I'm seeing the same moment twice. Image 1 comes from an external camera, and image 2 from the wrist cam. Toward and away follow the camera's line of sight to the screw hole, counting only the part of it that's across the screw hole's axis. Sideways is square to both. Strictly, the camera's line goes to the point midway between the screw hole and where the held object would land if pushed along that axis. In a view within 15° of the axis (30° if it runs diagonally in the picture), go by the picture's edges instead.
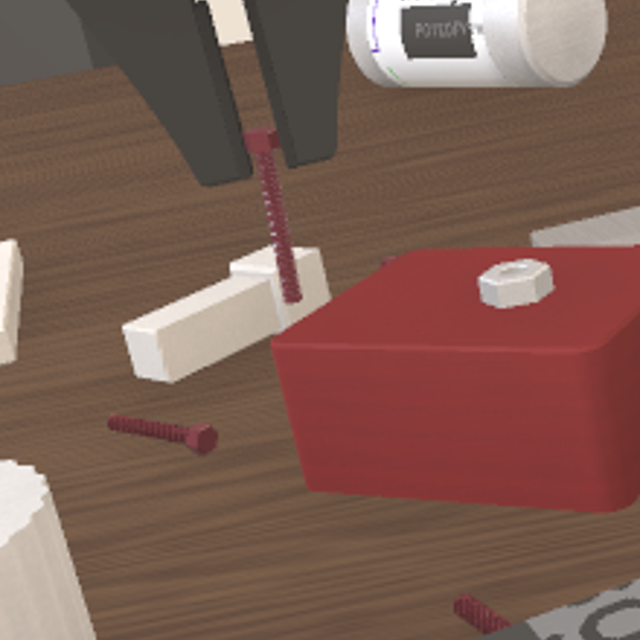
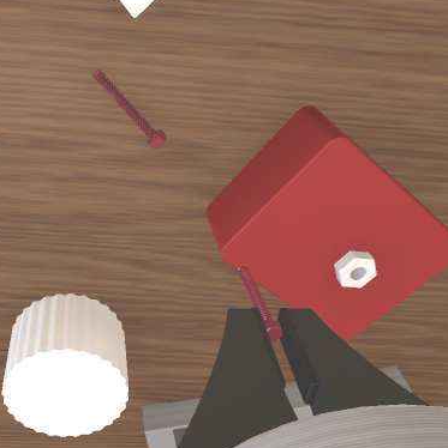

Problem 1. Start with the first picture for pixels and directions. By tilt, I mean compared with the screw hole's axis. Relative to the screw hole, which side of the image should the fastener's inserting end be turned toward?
Right

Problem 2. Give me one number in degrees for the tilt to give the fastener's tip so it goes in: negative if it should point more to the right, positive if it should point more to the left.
-2.7°

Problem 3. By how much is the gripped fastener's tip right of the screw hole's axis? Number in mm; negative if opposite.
-33.1

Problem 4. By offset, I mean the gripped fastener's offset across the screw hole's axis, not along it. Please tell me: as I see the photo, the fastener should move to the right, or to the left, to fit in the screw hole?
To the right

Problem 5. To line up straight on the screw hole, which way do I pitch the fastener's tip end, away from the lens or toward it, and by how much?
Toward the lens, 1.5°

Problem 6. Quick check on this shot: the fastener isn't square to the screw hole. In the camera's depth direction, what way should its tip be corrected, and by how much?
Toward the camera, 1.5°
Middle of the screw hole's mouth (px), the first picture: (513, 270)
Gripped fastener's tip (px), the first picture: (293, 300)
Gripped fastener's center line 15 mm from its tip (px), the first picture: (274, 205)
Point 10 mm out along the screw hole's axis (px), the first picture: (501, 207)
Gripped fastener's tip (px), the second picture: (242, 269)
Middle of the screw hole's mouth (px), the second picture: (358, 274)
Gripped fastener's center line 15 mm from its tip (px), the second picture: (258, 304)
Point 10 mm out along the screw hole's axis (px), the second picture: (373, 295)
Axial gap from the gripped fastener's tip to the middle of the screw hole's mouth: 1.7 mm
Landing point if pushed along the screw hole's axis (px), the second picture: (241, 266)
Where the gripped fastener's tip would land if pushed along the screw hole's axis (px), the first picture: (295, 311)

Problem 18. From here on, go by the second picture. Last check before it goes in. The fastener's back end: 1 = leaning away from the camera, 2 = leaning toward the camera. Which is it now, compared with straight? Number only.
1

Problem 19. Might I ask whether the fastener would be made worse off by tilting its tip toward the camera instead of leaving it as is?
Yes
